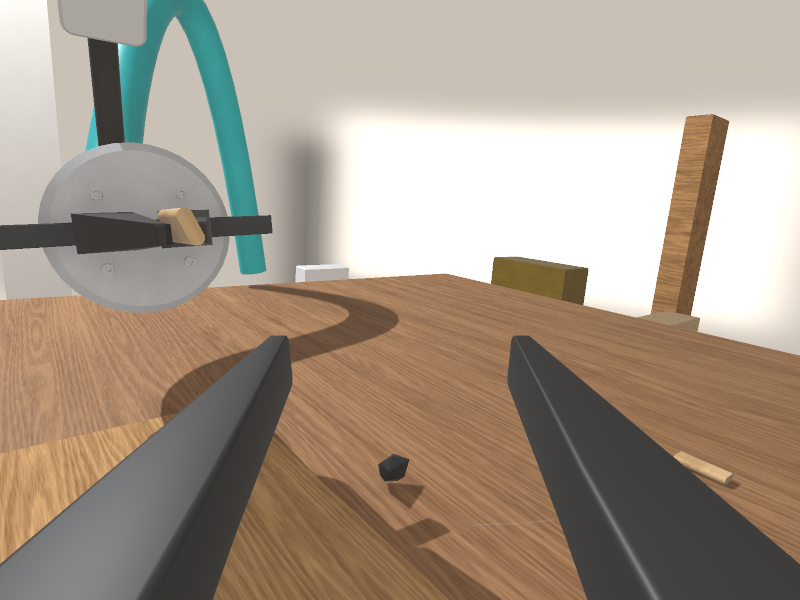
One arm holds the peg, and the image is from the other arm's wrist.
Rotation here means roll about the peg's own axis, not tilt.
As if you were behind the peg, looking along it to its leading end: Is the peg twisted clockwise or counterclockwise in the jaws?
Clockwise
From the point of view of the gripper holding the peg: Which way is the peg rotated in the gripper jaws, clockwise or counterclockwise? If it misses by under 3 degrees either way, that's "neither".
Clockwise
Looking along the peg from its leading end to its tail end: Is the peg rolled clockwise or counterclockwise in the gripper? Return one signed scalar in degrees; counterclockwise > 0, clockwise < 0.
22
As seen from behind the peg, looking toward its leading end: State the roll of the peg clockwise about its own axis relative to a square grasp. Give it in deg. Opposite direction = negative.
22
